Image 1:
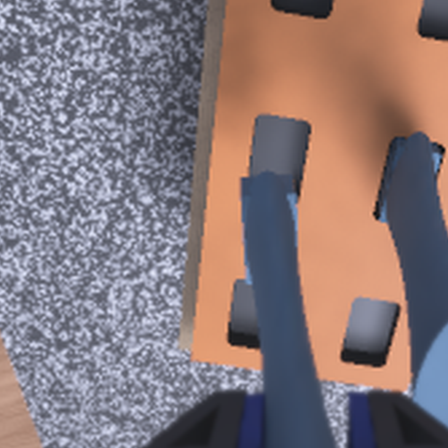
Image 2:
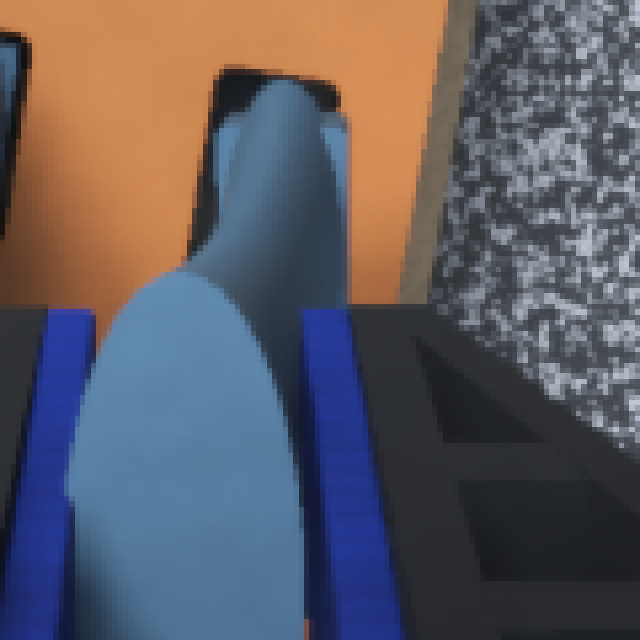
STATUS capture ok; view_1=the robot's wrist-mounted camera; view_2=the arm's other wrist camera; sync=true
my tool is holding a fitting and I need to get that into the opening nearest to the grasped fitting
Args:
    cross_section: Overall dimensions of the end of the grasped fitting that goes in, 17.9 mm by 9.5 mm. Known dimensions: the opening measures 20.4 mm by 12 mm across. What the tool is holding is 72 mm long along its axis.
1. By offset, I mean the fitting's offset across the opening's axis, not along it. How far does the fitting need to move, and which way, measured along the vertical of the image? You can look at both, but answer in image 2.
1.2 mm toward the bottom
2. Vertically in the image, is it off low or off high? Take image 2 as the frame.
High
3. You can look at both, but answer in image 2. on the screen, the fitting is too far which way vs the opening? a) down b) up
b
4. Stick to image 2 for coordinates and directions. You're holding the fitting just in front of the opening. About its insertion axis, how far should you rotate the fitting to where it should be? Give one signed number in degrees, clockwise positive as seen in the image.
+10°
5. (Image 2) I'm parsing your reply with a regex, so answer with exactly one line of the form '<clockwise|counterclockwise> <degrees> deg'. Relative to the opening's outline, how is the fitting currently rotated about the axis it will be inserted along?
counterclockwise 10 deg
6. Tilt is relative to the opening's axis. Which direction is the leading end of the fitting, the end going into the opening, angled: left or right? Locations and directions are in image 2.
right
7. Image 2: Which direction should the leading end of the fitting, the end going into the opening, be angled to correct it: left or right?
left
